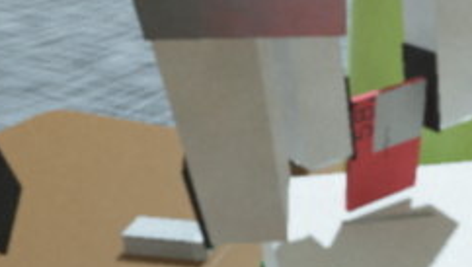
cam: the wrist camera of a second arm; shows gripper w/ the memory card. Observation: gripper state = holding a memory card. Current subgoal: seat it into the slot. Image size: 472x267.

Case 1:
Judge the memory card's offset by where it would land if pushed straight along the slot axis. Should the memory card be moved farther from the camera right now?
No

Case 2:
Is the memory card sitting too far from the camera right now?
Yes

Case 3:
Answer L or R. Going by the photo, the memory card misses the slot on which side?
L

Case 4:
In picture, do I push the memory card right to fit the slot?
Yes

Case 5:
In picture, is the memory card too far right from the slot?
No

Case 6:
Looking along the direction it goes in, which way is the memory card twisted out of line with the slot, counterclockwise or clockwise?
It's twisted 28° counterclockwise out of line.

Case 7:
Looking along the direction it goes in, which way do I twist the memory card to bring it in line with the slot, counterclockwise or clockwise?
Twist it 28° clockwise.

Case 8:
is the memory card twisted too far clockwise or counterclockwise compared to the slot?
counterclockwise

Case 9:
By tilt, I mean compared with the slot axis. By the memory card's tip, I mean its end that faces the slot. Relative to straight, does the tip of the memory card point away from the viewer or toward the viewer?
away

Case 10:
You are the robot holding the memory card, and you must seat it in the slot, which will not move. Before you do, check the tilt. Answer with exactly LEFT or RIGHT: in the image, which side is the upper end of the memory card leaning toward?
RIGHT

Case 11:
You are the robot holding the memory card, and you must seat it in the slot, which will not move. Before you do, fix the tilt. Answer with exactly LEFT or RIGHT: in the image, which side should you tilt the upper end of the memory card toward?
LEFT

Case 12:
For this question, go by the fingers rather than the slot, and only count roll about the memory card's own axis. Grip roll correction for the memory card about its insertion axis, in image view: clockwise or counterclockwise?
clockwise

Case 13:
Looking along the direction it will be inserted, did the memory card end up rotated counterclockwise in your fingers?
Yes

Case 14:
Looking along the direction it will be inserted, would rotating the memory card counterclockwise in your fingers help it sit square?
No
